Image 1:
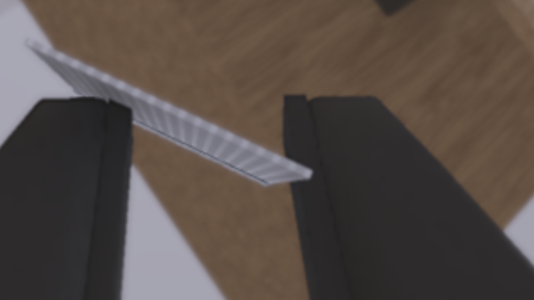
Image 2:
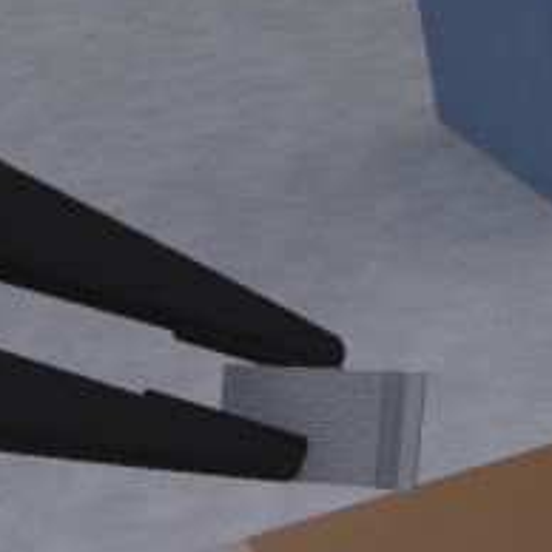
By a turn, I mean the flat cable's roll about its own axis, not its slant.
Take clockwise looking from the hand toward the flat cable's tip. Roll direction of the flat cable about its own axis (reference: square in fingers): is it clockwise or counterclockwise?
Clockwise
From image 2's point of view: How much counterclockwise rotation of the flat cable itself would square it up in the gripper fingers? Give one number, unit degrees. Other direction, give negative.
-25
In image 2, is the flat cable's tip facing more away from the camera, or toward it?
Toward
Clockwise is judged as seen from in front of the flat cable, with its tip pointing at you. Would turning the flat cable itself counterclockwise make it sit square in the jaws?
No
